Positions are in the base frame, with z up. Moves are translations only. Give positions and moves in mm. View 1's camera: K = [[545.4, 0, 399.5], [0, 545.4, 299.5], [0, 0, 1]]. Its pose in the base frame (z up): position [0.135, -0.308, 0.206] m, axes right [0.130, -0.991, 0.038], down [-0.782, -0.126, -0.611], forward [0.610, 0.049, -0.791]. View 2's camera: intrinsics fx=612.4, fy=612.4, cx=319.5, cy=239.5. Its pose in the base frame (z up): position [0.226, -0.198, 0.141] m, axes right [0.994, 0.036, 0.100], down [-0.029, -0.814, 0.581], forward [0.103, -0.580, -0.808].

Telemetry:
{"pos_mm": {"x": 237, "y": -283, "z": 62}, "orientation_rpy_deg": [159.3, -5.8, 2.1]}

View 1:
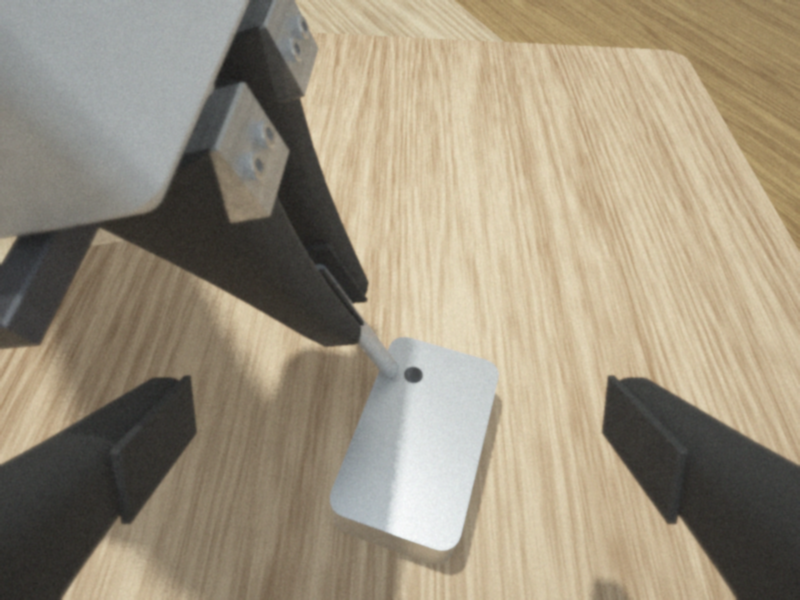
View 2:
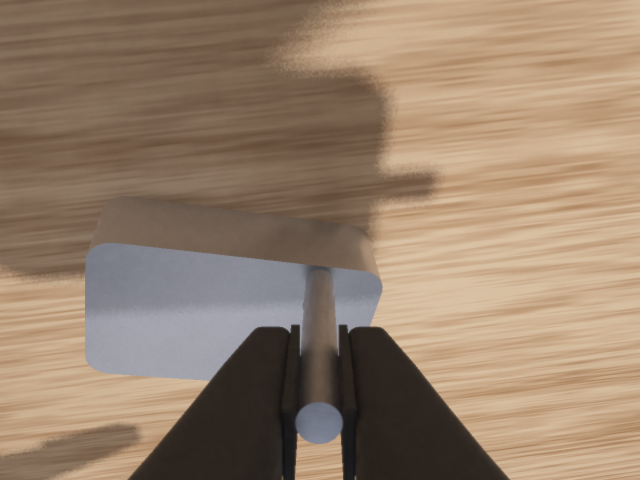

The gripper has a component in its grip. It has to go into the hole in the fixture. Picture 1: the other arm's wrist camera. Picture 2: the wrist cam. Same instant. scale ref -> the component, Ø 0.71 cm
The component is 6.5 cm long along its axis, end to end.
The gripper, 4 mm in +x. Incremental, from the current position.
{"x": 4, "y": 0, "z": 0}
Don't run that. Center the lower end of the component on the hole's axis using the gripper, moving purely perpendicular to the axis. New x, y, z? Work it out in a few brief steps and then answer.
Now at {"x": 237, "y": -283, "z": 62}
Move by {"x": 0, "y": -9, "z": 0}
x: 237 + 0 = 237
y: -283 - 9 = -292
z: 62 + 0 = 62
=> {"x": 237, "y": -292, "z": 62}
